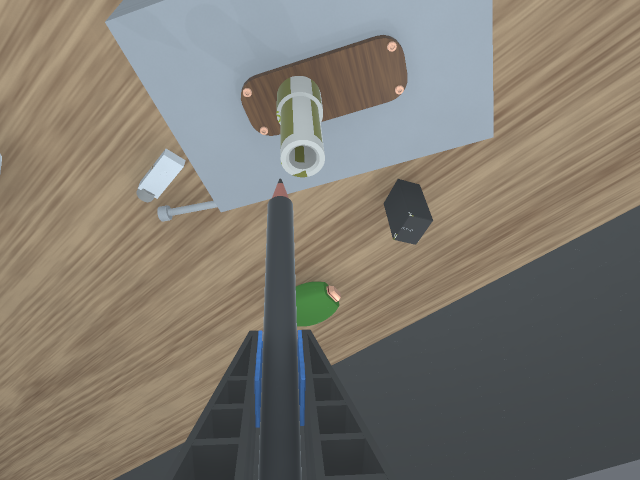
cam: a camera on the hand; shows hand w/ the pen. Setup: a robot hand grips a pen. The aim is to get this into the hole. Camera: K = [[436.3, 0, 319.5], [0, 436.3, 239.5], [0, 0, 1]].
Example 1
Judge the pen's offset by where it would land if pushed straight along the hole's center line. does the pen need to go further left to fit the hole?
no

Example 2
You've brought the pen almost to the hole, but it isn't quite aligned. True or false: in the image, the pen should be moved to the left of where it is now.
False

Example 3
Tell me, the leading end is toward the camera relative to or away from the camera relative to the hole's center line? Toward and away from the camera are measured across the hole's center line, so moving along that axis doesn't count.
Away
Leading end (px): [280, 179]
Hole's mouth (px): [302, 159]
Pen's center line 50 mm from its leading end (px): [280, 260]
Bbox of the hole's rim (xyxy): [288, 147, 316, 170]
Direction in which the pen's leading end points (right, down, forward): [-0.06, -0.70, 0.71]
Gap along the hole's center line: 1.1 mm
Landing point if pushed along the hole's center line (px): [280, 177]
